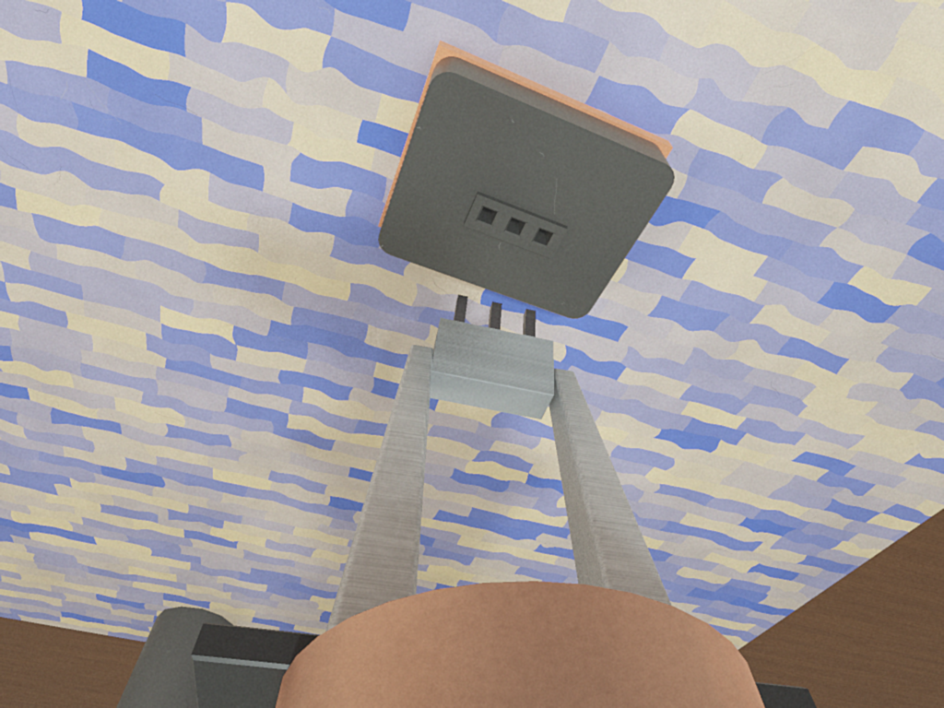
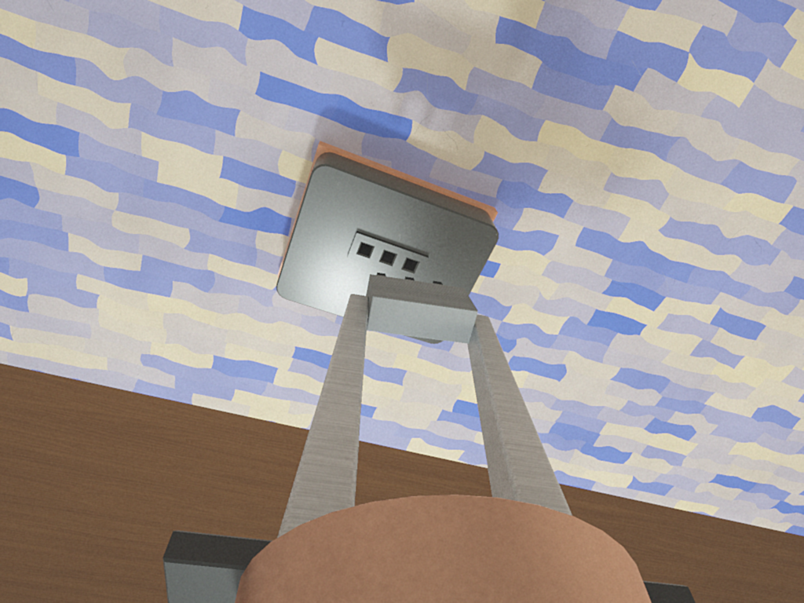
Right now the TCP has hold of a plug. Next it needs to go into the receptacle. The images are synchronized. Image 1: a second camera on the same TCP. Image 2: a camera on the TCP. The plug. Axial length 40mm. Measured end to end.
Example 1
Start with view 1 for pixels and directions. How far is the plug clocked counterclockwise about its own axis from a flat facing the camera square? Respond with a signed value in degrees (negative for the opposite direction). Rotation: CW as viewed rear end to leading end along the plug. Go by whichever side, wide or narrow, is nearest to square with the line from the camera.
-10
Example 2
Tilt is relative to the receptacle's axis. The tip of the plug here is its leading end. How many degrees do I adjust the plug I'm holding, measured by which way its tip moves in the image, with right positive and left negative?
-4°
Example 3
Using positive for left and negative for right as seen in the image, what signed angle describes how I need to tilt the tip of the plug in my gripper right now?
4°
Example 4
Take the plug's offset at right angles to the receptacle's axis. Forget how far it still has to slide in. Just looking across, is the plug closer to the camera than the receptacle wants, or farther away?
farther away
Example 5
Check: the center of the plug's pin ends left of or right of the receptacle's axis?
left
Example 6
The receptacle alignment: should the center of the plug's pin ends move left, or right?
right
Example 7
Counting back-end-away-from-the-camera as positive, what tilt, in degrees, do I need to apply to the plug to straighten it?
-8 degrees
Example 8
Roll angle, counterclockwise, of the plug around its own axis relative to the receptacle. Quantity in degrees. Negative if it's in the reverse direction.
10
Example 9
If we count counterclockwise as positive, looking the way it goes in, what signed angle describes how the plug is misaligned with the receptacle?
10°
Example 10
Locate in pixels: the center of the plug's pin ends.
(496, 306)
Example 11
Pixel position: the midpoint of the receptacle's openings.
(515, 227)
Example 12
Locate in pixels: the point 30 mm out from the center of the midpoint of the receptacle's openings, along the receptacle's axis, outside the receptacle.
(518, 267)
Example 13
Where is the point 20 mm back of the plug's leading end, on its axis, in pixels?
(492, 348)
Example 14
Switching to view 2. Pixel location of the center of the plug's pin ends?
(408, 281)
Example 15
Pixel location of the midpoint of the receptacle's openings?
(388, 257)
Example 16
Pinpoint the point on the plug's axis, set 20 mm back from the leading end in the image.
(414, 299)
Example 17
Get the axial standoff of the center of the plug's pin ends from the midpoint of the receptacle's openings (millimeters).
41.0
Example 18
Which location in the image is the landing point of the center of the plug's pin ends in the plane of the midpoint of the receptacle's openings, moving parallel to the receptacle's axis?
(403, 241)
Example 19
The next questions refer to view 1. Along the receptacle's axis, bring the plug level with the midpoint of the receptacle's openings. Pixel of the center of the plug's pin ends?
(495, 247)
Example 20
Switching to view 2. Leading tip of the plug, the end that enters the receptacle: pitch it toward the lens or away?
Toward the lens
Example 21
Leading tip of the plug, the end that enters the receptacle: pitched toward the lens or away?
Away
